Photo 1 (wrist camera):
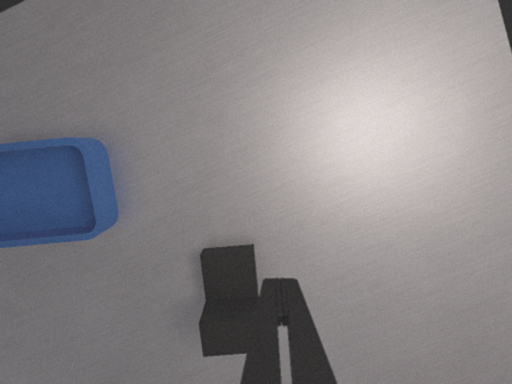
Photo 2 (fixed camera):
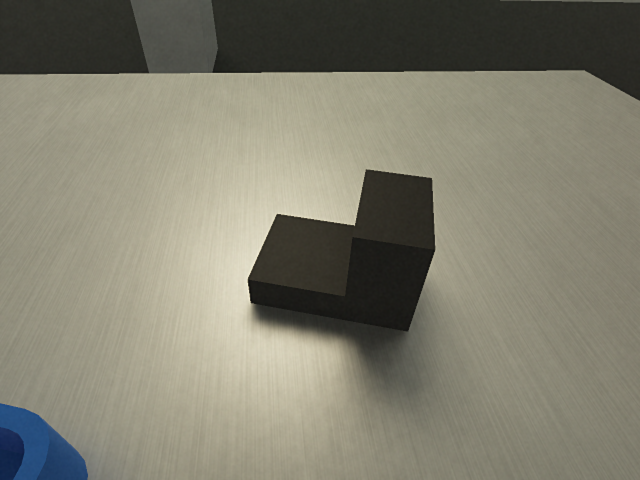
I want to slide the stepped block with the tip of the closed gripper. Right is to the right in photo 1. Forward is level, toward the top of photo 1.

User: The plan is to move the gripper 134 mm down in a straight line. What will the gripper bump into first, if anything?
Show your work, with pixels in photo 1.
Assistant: Path of the gripper's tip: (279, 282) to (267, 209)
Height above the table: 145 mm to 10 mm
Nothing is in the way.
Answer: Nothing
